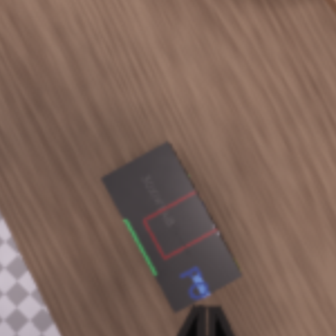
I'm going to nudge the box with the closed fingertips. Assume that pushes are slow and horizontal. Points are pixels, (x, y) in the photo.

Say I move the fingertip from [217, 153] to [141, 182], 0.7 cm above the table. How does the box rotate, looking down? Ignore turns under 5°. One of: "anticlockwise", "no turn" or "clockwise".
anticlockwise
